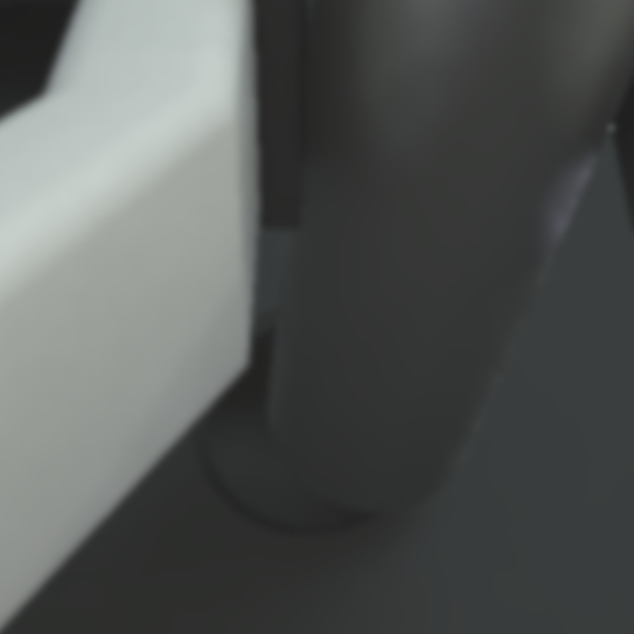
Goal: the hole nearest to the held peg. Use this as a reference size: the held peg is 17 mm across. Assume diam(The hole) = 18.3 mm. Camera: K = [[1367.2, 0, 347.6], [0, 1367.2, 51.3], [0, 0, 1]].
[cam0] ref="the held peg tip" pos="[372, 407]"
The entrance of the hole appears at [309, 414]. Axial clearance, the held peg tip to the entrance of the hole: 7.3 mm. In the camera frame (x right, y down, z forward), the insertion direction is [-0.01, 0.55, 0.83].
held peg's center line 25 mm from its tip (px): [410, 262]
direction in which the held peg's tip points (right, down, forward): [-0.09, 0.60, 0.80]

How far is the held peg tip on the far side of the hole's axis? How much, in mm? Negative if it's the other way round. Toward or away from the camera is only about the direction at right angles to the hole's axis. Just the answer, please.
-2

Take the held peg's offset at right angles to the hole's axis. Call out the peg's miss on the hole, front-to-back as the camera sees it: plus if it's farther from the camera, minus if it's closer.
-2 mm

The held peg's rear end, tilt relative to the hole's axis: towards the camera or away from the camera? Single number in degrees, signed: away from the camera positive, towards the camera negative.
3

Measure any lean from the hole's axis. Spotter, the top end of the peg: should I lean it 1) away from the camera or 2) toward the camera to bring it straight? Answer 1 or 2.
2

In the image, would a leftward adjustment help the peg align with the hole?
Yes

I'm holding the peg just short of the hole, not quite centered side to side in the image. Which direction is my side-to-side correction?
Leftward.
